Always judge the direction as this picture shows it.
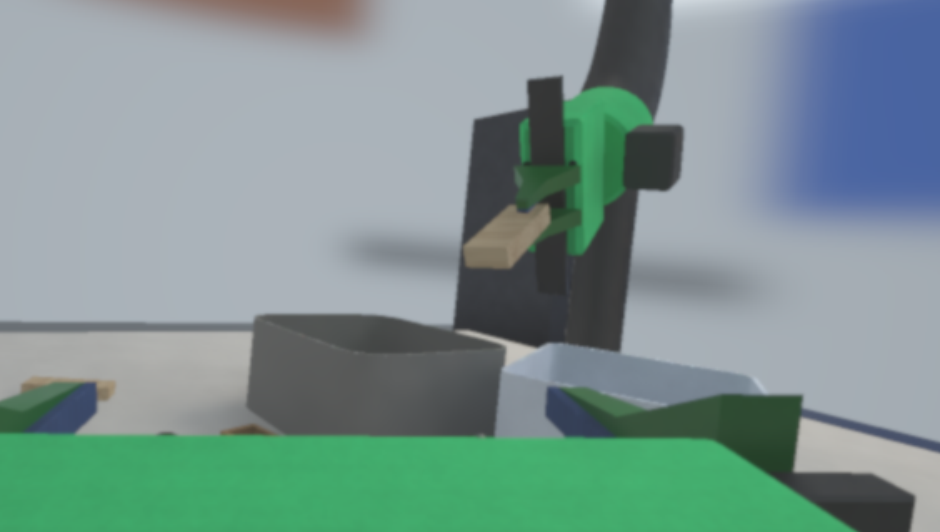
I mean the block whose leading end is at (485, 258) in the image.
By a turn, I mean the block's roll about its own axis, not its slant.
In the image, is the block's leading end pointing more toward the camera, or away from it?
toward
